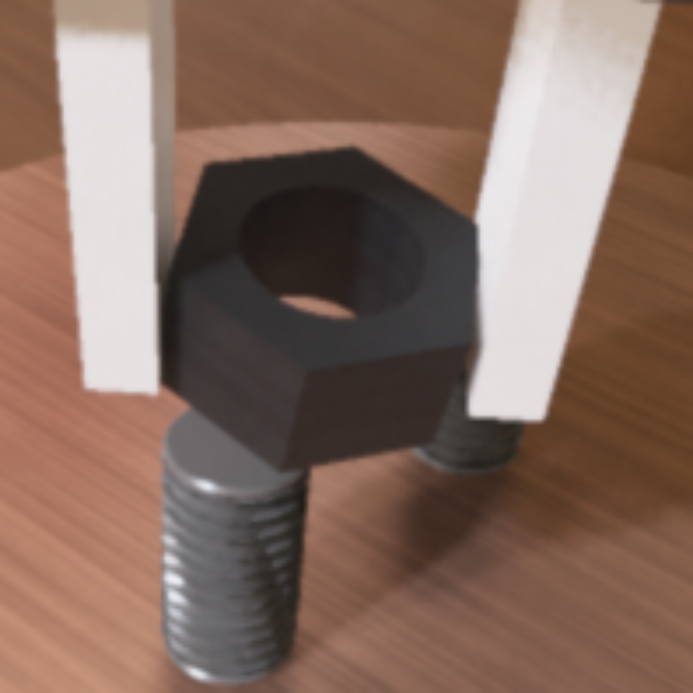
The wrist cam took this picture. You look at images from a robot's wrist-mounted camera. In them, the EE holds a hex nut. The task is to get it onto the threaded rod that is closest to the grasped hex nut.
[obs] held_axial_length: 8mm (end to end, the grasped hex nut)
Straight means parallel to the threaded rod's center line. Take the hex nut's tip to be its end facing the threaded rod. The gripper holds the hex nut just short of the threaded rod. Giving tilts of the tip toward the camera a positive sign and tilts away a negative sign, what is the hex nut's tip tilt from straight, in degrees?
-9.6°
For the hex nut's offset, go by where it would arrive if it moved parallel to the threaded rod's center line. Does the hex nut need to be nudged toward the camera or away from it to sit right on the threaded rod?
Away from it
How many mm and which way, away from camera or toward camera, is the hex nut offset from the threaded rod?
1.8 mm toward the camera.
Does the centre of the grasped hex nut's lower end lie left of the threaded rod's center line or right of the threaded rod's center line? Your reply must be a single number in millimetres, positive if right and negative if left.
3.7
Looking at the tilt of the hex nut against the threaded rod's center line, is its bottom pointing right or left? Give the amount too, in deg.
left, 6.1 deg
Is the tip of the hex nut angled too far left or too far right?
Too far left
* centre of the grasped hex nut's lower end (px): [305, 358]
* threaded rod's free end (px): [238, 441]
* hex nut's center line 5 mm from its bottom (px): [320, 296]
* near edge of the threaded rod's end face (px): [233, 491]
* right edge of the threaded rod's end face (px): [313, 446]
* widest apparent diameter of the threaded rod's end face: 150 px
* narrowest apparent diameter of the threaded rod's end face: 96 px
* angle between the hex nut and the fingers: 7.2 deg
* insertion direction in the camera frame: [-0.04, 0.74, 0.67]
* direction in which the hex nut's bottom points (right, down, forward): [-0.14, 0.60, 0.78]
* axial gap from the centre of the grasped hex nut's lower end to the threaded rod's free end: 8.1 mm
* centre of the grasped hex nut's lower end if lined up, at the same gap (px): [243, 336]
